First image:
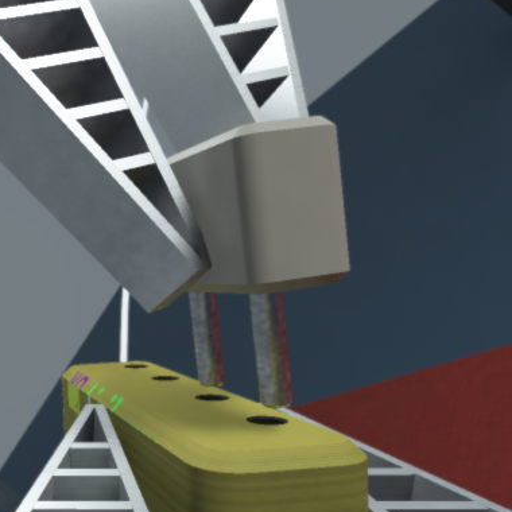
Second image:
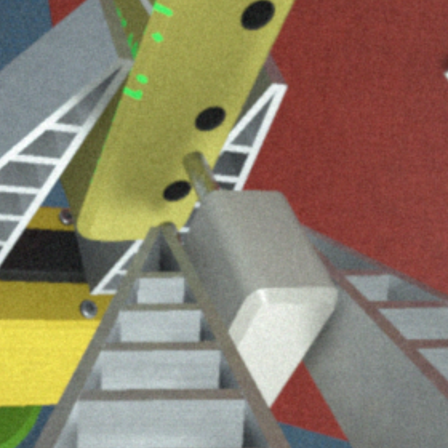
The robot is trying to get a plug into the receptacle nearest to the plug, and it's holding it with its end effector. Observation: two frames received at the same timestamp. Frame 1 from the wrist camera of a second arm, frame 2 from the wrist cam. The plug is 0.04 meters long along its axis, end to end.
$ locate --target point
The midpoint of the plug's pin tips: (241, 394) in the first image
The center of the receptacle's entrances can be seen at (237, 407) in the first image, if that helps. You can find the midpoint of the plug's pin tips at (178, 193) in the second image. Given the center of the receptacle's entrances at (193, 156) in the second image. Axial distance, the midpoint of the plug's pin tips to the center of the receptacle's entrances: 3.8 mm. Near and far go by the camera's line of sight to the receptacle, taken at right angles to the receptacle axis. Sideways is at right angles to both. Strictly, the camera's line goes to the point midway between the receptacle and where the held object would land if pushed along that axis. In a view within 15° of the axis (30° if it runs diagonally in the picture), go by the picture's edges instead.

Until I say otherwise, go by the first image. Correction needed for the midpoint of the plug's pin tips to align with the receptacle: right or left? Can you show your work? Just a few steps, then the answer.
Tip at (241, 394), receptacle at (237, 407)
Gap along the axis ≈ 3.8 mm
Pushed straight in, it lands at (242, 417)
Its miss has a component of 5.0 px right
Scale that way ≈ 6.38 px/mm
Offset = 5.0 / 6.38 = 0.8 mm
Final answer: Left

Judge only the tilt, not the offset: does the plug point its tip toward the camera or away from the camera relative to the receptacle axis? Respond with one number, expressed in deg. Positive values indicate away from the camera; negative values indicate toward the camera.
+2

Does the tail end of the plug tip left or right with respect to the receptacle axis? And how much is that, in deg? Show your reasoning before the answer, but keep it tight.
Tip at (241, 394)
30 mm back along its center line: (222, 212)
If it were straight, that would be at (236, 210)
The difference has a component of 14.9 px left
At about 6.69 px/mm, that's 14.9 / 6.69 = 2.2 mm
Its tail end leans asin(2.2 / 30) = 4° that way, so its tip points right
Final answer: 4° left

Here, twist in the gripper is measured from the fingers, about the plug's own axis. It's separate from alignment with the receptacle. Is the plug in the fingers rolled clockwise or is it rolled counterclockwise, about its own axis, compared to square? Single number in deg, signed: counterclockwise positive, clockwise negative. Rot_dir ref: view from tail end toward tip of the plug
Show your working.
Across its tip, its midline runs from (229, 396) to (253, 392)
Square in the fingers, that would run from (231, 396) to (252, 391)
So it's rolled about 10° clockwise
Final answer: -10

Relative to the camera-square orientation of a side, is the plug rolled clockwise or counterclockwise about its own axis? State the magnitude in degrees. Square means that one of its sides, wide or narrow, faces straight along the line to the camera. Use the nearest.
30° counterclockwise

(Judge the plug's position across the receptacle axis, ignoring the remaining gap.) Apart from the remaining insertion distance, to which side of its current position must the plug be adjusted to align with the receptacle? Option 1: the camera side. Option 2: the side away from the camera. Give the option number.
2
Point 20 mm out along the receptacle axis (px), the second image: (237, 232)
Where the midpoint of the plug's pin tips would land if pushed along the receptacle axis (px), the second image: (171, 180)
